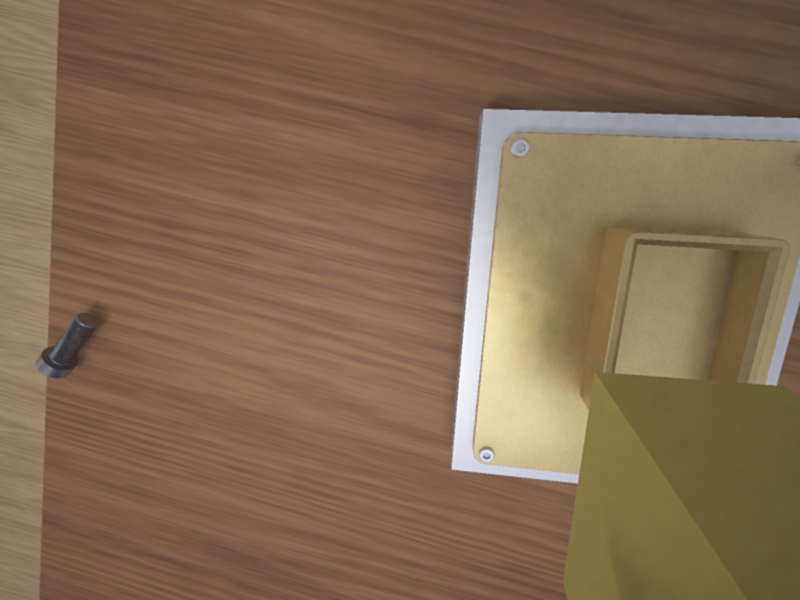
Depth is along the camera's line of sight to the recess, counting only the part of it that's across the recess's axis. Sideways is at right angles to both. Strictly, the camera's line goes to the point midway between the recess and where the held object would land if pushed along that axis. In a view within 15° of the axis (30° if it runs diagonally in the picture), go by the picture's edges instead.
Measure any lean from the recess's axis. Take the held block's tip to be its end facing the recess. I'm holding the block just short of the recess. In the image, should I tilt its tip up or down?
Down
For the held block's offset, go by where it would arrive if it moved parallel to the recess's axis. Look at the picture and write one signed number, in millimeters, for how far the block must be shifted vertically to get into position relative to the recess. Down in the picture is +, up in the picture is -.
-33.6 mm
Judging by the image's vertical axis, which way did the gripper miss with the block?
Down
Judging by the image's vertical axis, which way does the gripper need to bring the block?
Up
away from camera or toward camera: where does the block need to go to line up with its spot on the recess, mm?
away from camera, 5.4 mm
